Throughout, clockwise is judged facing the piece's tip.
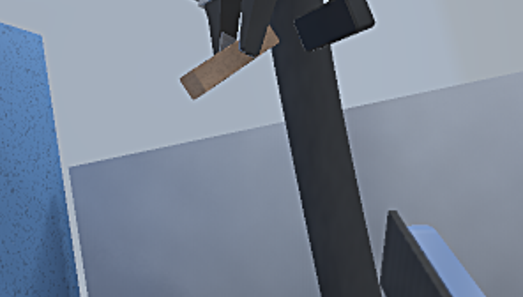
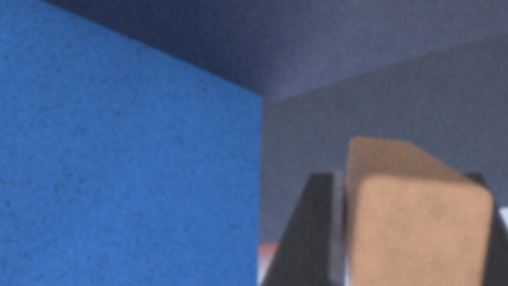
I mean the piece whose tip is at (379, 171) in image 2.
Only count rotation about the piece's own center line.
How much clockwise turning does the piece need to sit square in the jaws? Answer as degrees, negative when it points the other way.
+7

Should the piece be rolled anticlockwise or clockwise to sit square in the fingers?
clockwise
